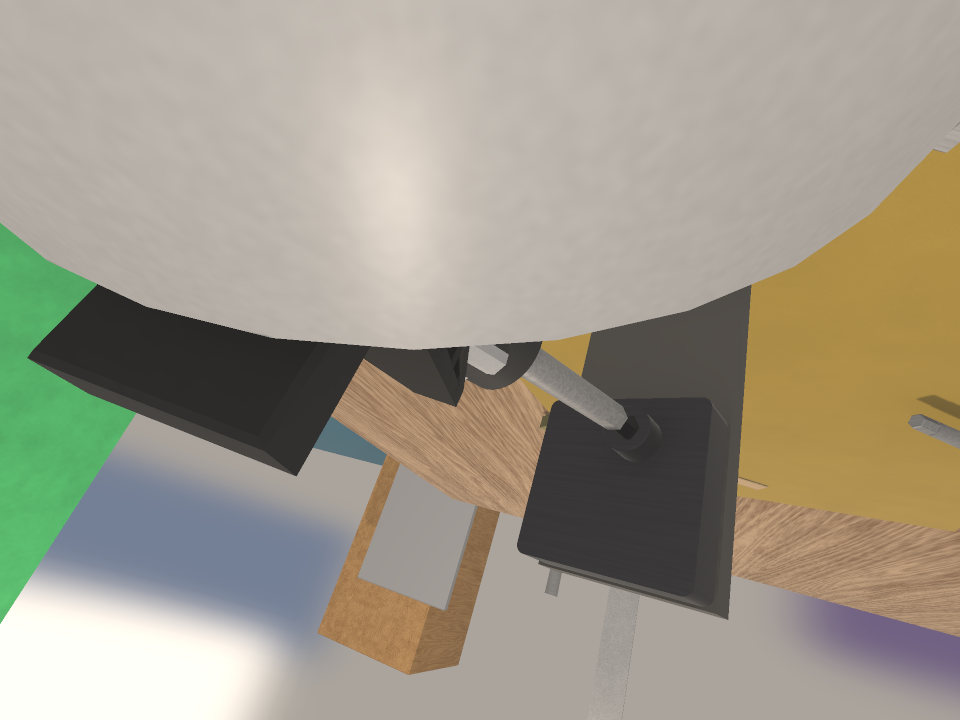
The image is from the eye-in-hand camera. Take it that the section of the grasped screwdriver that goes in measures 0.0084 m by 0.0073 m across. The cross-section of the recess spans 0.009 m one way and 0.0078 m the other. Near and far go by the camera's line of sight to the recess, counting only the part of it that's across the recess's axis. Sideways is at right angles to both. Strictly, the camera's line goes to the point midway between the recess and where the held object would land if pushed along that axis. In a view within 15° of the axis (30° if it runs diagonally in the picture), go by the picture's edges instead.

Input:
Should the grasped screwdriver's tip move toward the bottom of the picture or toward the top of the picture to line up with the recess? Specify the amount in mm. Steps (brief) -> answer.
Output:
Tip at (615, 418), recess at (625, 427)
Gap along the axis ≈ 7.1 mm
Pushed straight in, it lands at (625, 427)
Its miss has a component of 0.1 px toward the bottom of the picture
Scale that way ≈ 3.22 px/mm
Offset = 0.1 / 3.22 = 0.0 mm
Answer: 0.0 mm
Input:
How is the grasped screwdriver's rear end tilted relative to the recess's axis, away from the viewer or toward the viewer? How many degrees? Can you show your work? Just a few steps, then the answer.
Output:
If it were straight, the grasped screwdriver would be seen about 36° from end-on
It's seen about 32° from end-on
Its rear end leans 36 - 32 = 4° toward the viewer, so its tip points away from the viewer
Answer: 4 degrees toward
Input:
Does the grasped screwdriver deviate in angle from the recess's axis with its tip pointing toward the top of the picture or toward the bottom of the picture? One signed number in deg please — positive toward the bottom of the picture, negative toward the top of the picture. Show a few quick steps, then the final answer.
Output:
Tip at (615, 418)
50 mm back along its center line: (516, 352)
If it were straight, that would be at (521, 331)
The difference has a component of 19.0 px toward the bottom of the picture
At about 4.27 px/mm, that's 19.0 / 4.27 = 4.4 mm
Its rear end leans asin(4.4 / 50) = 5° that way, so its tip points toward the top of the picture
Answer: -5
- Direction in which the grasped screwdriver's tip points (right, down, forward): [0.65, 0.39, 0.65]
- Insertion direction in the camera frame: [0.63, 0.49, 0.61]
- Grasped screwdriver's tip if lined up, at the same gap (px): (615, 418)
